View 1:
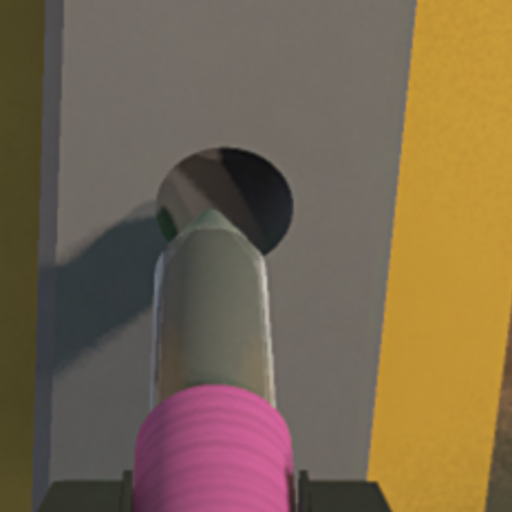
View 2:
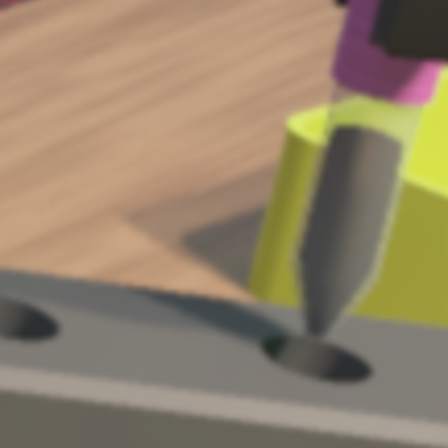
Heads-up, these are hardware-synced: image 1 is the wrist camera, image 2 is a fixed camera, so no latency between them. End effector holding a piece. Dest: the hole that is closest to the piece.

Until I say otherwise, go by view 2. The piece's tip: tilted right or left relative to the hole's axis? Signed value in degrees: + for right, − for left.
0

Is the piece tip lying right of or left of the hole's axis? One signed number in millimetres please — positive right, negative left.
-1

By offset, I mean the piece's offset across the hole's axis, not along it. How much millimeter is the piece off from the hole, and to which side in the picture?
1 mm to the left

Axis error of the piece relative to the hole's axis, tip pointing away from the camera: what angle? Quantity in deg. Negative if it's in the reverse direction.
1

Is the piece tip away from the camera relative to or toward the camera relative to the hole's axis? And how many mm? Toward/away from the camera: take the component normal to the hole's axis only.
Away, 1 mm

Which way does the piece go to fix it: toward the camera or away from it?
Toward the camera, 1 mm.
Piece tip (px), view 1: (209, 220)
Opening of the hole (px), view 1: (224, 208)
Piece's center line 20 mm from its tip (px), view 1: (211, 349)
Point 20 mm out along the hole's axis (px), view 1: (224, 333)
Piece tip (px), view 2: (314, 339)
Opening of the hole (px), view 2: (316, 359)
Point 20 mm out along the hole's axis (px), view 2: (355, 203)
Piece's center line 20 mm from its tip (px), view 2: (355, 185)
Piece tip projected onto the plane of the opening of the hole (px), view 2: (311, 354)
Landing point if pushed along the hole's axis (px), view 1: (209, 209)
